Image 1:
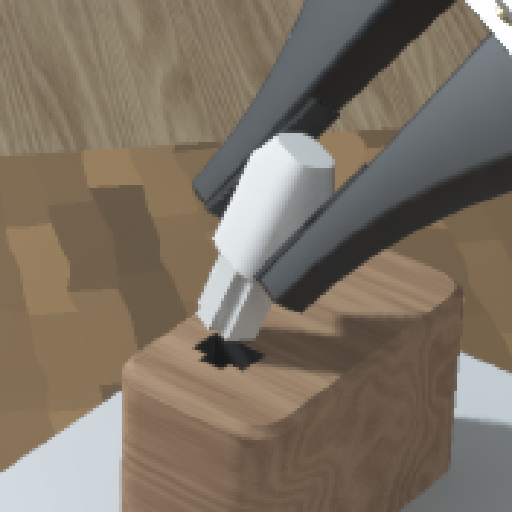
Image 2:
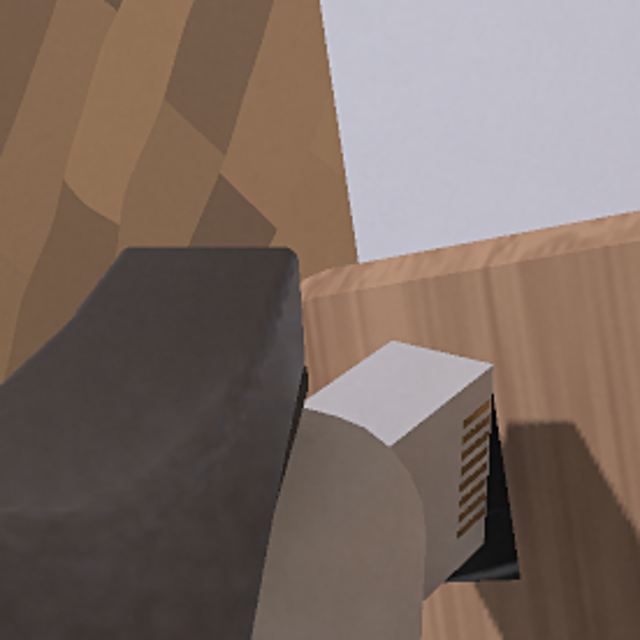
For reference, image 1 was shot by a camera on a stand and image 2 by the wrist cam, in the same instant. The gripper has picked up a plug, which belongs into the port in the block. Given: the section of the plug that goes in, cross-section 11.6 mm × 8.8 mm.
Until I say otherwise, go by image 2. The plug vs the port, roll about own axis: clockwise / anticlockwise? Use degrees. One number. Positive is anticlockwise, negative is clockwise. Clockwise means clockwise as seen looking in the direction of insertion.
-22
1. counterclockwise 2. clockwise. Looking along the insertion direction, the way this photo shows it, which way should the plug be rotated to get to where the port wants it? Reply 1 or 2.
1
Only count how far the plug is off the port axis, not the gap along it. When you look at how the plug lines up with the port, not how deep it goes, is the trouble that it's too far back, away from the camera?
No
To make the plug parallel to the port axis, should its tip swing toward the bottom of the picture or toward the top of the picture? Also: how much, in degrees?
16° down
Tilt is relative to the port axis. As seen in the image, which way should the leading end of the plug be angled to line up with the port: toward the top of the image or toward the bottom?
bottom
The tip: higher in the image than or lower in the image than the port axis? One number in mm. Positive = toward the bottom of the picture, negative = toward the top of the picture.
-2.7
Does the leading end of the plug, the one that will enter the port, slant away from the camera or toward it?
away
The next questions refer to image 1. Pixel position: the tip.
(225, 322)
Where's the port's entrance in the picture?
(229, 351)
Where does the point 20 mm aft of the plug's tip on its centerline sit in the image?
(264, 238)
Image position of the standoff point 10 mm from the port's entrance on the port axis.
(230, 307)
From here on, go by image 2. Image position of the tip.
(440, 441)
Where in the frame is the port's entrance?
(462, 482)
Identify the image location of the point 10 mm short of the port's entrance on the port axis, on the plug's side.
(344, 510)
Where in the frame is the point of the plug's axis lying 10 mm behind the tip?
(356, 509)
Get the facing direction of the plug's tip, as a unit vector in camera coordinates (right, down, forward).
[0.39, -0.30, 0.87]
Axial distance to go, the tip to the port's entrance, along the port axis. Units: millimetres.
4.0 mm
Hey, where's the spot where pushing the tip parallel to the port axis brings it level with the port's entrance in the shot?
(485, 431)
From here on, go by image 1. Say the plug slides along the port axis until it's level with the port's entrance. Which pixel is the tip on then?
(224, 340)
